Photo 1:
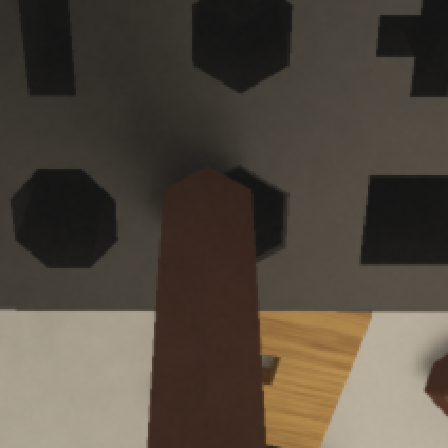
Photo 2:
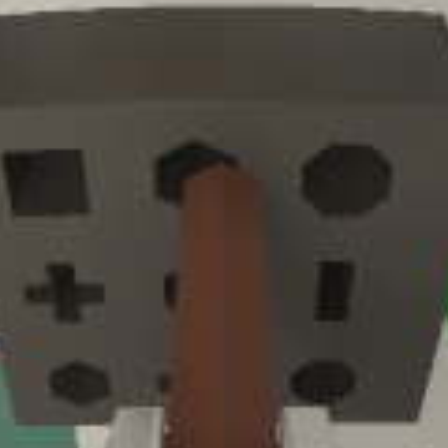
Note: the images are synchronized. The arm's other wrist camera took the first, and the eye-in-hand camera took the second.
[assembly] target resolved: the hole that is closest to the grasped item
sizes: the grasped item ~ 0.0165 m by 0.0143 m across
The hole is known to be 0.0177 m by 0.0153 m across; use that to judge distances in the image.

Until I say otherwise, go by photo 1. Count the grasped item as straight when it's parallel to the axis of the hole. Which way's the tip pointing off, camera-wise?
Toward the camera.
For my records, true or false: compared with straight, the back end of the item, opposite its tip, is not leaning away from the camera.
False
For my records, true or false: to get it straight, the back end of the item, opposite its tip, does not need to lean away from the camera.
True
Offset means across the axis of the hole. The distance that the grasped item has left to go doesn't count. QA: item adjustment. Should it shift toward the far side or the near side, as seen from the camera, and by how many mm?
Far side, 2.8 mm
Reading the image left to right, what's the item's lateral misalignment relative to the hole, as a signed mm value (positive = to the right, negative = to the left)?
-5.1 mm
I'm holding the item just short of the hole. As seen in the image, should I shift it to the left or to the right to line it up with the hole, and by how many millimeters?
To the right, 5.1 mm
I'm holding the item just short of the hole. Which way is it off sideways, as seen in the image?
Left.
